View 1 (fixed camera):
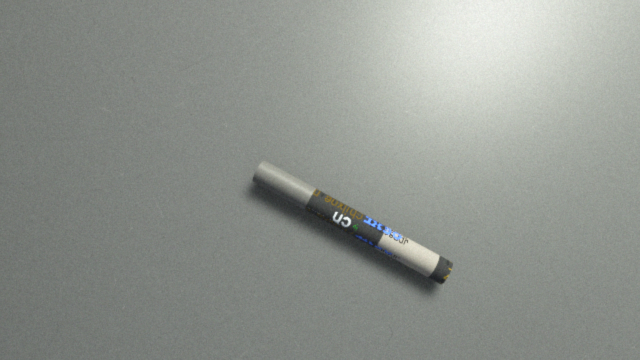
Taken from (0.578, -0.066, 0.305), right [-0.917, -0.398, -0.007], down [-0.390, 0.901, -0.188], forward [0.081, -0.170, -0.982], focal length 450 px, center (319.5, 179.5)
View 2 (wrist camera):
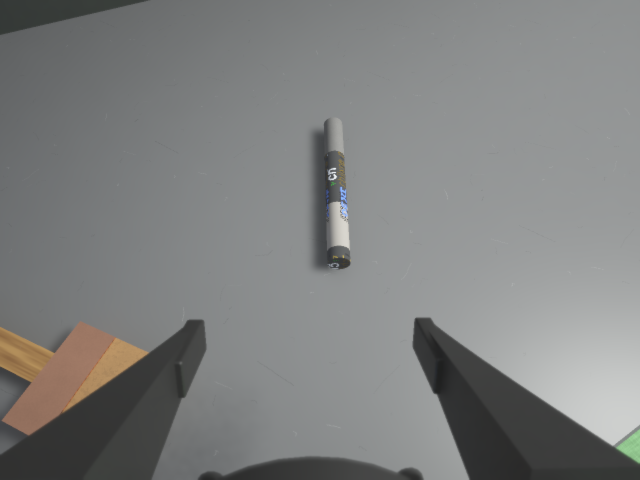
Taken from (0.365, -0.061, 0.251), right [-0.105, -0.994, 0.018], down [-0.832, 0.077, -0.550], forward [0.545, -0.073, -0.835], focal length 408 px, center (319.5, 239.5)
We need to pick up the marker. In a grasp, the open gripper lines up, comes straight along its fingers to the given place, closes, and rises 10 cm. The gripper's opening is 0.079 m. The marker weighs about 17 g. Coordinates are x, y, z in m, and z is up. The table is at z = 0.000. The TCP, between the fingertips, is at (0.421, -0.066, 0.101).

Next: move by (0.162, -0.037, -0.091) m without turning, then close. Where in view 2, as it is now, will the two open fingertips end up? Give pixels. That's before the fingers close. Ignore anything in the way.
(288, 174) and (388, 174)

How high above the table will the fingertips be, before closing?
0.010 m

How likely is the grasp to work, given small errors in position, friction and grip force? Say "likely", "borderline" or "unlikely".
likely
